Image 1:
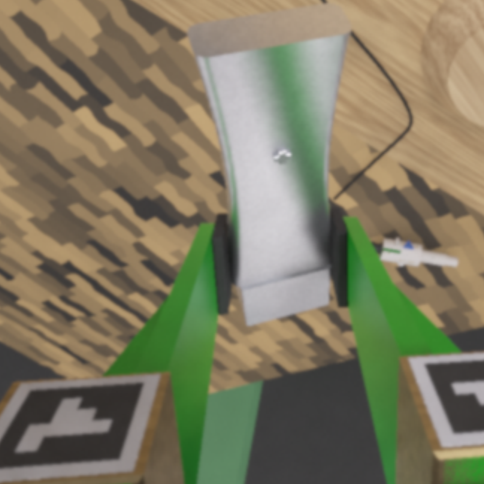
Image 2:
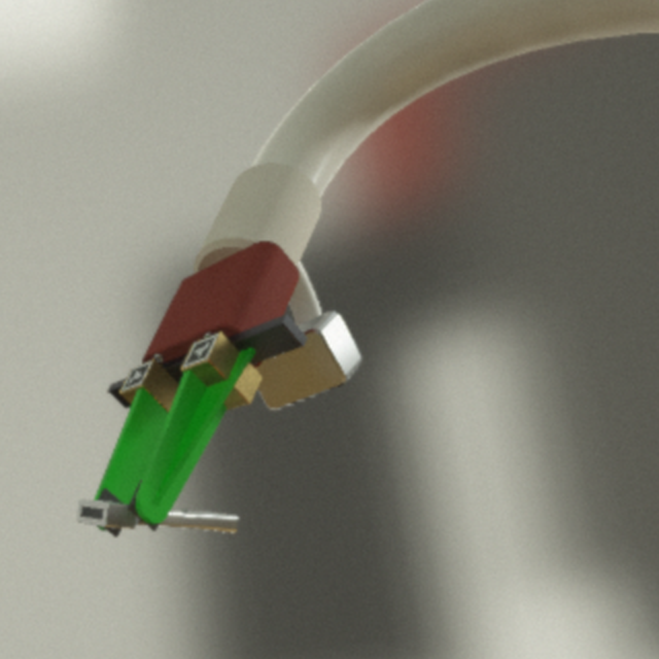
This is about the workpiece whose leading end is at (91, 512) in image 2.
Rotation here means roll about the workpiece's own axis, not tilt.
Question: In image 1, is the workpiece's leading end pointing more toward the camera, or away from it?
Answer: away
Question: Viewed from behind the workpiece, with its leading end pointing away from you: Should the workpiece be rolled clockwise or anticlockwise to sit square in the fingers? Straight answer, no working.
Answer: clockwise
